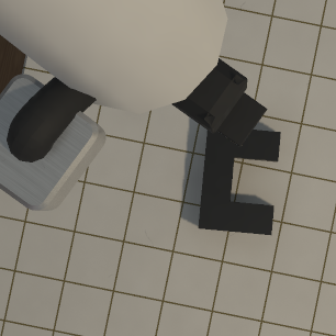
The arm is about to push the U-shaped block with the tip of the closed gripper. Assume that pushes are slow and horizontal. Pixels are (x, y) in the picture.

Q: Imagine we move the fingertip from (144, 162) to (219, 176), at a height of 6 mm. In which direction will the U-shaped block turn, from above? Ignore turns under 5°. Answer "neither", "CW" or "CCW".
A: neither
